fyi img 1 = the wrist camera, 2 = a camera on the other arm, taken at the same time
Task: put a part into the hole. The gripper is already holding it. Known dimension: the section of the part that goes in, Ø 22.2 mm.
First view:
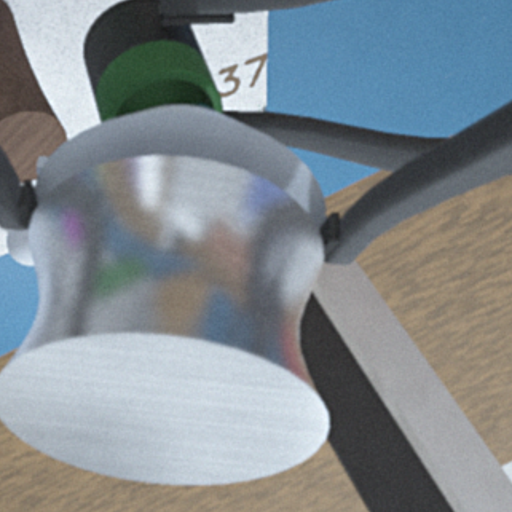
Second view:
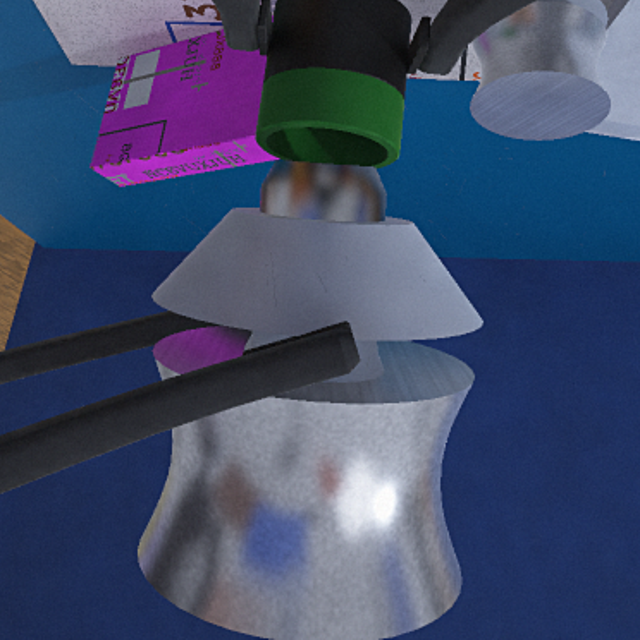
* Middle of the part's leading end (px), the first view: [185, 132]
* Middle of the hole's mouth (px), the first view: [164, 122]
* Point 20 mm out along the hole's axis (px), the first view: [186, 187]
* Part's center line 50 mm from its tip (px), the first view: [166, 329]
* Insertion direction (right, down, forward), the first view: [-0.20, -0.79, 0.58]
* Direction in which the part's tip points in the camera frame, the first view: [0.11, -0.83, 0.55]
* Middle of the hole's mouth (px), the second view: [326, 149]
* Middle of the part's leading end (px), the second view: [325, 163]
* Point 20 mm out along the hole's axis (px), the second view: [313, 256]
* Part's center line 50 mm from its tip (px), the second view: [306, 447]
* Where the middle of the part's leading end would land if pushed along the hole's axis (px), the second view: [328, 142]
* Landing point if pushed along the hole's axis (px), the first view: [181, 120]
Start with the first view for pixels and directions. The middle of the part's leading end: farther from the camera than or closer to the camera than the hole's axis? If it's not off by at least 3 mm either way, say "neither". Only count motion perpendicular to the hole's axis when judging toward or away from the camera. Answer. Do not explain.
neither
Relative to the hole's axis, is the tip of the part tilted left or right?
Right
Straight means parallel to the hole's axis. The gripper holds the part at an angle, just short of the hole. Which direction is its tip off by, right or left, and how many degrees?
Right, 18 degrees
